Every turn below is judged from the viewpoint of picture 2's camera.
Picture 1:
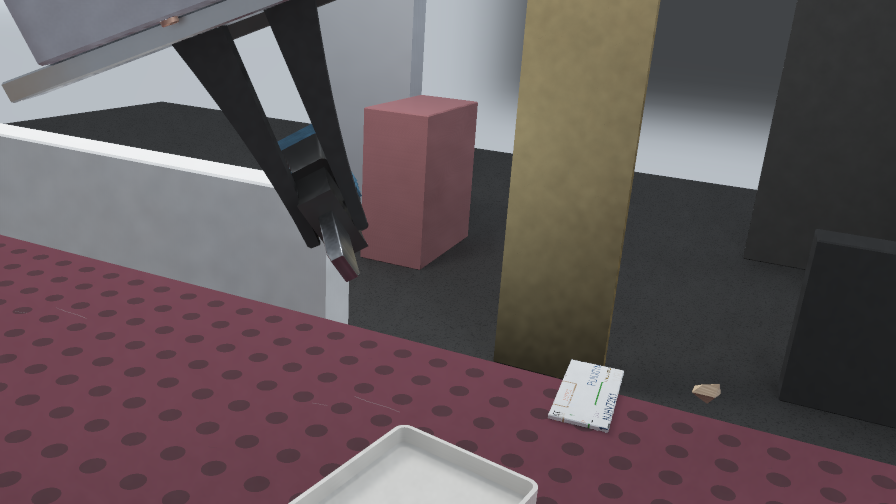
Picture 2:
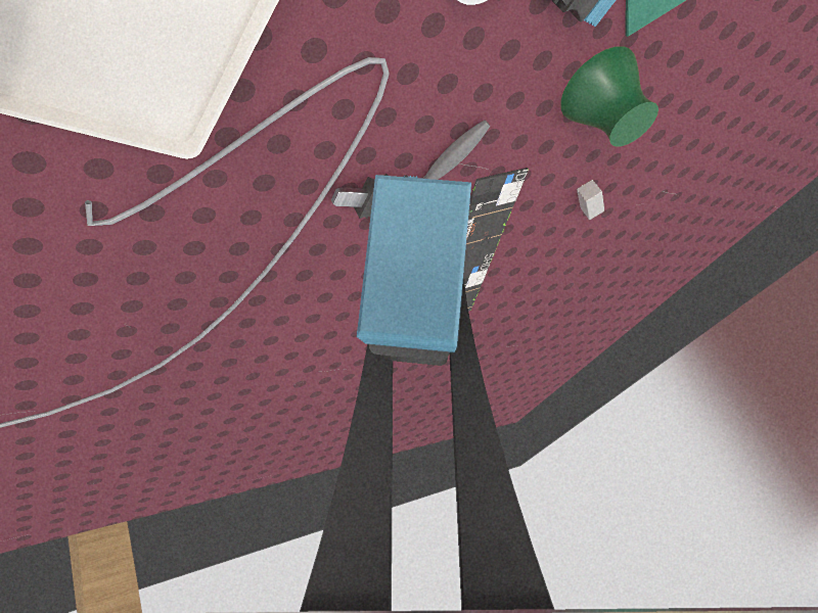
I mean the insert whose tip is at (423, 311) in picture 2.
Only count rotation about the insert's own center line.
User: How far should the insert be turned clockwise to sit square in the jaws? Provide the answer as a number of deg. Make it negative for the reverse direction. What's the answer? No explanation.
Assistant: -7
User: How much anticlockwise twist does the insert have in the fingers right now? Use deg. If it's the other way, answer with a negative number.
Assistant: -7
